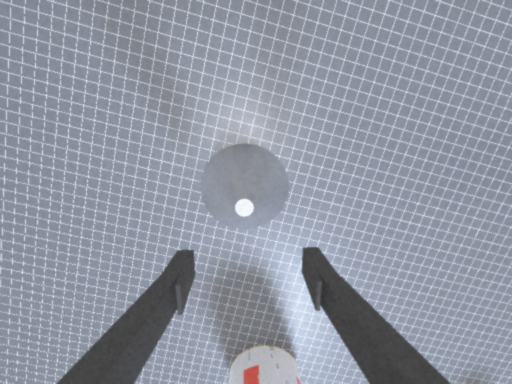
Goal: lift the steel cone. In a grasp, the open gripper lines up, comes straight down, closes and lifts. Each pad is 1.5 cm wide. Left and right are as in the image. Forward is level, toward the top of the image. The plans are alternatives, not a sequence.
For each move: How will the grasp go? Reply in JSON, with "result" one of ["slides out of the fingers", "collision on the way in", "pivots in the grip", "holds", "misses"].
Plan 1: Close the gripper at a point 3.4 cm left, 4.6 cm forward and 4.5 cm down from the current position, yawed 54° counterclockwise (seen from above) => {"result": "misses"}
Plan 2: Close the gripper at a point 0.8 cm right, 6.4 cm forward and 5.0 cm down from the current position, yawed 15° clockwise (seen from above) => {"result": "misses"}
